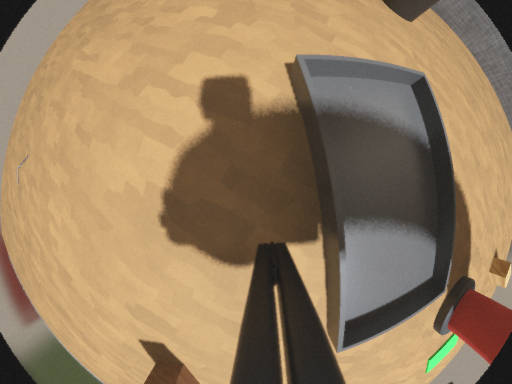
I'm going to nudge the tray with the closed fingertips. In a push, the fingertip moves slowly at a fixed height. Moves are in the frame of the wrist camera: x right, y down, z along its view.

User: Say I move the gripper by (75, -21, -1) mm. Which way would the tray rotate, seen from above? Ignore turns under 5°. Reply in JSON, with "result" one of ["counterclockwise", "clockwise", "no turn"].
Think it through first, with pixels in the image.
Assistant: The push goes from (271, 253) to (385, 212).
In the image, it goes mostly right.
The center of mass is at (399, 202). Projected to the push's height, it's at (406, 202).
The push's line passes through the center of mass.
Pushing right, through the center of mass, slides it with almost no turn.
Answer: {"result": "no turn"}

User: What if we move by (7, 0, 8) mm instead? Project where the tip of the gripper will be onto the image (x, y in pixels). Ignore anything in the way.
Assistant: (282, 248)

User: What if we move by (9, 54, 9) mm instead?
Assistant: (281, 316)

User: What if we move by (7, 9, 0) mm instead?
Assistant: (284, 267)

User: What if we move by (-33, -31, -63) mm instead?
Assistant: (144, 205)

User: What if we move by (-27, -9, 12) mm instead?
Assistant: (226, 233)
